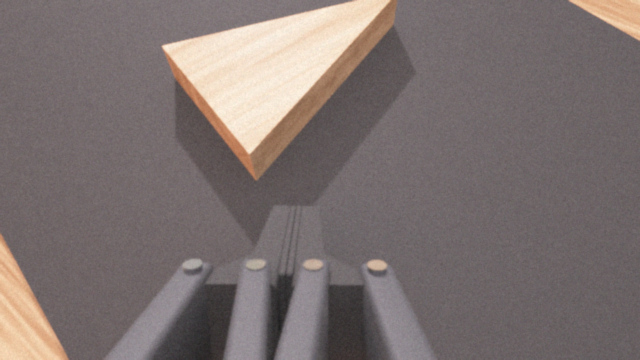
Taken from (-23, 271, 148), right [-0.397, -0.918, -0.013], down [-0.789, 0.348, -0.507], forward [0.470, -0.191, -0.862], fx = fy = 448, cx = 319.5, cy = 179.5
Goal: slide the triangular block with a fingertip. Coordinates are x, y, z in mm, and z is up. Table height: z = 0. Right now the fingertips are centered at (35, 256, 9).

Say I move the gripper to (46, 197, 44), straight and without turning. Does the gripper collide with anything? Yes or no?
No

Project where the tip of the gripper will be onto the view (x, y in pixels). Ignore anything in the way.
(457, 88)

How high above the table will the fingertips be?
44 mm

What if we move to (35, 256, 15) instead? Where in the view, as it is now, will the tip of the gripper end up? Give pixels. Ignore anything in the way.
(296, 230)

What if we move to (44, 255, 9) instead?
(291, 215)
